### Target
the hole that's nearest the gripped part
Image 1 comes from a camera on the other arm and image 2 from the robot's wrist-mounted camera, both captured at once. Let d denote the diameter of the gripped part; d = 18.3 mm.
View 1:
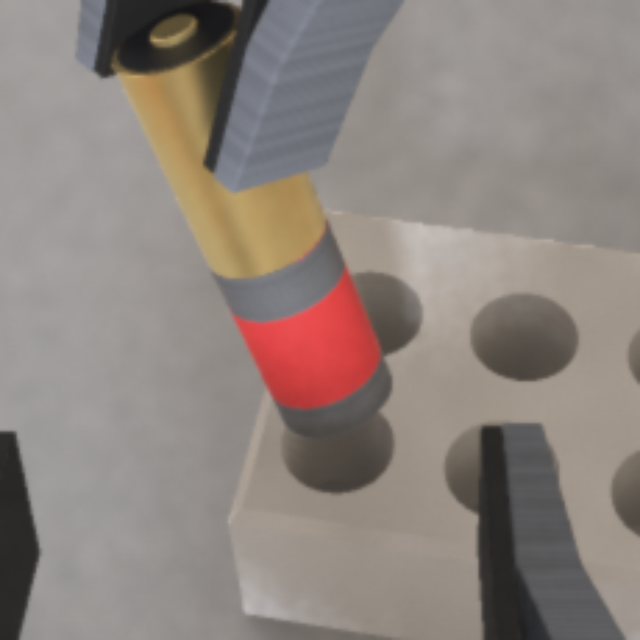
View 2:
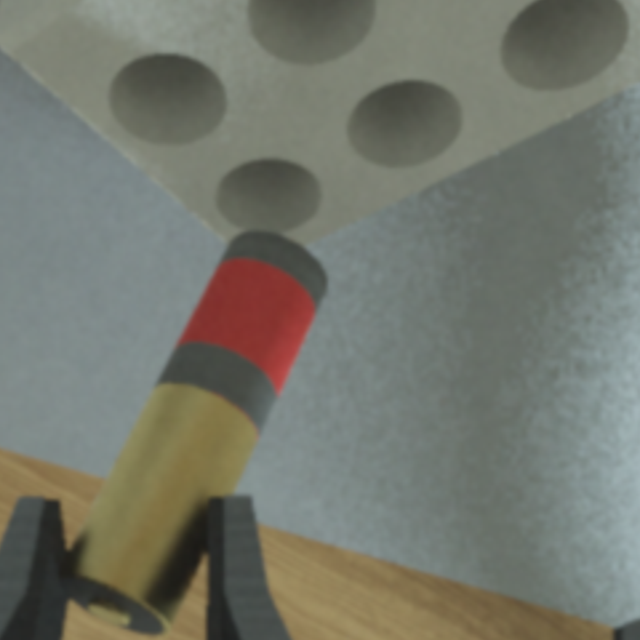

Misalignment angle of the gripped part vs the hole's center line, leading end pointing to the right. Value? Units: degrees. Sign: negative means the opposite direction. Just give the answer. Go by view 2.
23.1

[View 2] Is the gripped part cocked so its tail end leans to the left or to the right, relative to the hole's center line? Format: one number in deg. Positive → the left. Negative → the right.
23.1

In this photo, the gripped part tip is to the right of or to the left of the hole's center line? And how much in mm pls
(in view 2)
right, 1.2 mm

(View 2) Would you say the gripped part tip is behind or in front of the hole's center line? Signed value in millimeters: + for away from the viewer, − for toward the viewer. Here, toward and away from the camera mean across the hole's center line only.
0.5

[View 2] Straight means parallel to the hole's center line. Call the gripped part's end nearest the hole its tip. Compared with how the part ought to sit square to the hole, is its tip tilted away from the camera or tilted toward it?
Toward it
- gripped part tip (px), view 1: (337, 398)
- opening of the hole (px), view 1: (337, 444)
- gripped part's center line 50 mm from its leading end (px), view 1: (218, 131)
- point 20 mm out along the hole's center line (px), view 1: (333, 374)
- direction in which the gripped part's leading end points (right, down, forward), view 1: [0.30, 0.74, 0.61]
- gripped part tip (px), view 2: (277, 267)
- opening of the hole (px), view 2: (268, 197)
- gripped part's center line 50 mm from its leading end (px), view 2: (154, 519)
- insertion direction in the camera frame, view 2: [-0.01, -0.87, 0.50]
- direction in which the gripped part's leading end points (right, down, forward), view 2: [0.38, -0.82, 0.42]
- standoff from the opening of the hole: 15.2 mm
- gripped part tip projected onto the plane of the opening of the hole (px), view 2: (275, 199)
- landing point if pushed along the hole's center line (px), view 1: (340, 450)

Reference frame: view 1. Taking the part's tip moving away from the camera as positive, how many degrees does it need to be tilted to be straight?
16.8°

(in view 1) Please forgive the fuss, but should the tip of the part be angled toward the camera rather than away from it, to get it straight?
No

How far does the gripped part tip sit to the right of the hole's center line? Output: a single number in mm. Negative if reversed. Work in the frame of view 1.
0.4
